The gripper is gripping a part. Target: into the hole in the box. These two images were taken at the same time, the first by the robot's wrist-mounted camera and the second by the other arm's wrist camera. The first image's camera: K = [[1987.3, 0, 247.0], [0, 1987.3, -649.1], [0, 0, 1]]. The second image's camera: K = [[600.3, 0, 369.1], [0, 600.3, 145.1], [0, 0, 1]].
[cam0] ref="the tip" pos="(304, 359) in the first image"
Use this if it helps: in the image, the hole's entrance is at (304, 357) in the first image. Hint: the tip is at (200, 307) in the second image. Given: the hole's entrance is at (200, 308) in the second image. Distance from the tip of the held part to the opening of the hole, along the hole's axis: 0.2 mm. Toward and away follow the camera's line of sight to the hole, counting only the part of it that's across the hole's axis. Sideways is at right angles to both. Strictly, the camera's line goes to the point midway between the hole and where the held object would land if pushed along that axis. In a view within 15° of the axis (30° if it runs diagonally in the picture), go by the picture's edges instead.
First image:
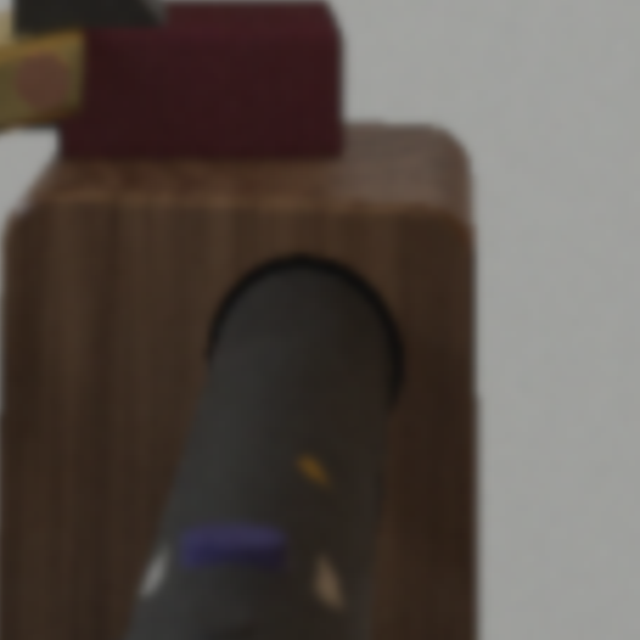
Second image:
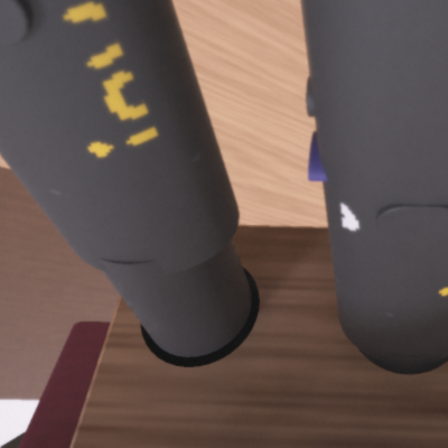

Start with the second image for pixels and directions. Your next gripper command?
It's lined up and straight, so push it straight in.
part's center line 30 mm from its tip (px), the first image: (271, 536)
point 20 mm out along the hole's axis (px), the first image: (283, 467)
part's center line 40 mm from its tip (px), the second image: (82, 82)
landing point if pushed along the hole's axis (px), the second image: (200, 308)
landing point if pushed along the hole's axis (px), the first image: (304, 358)
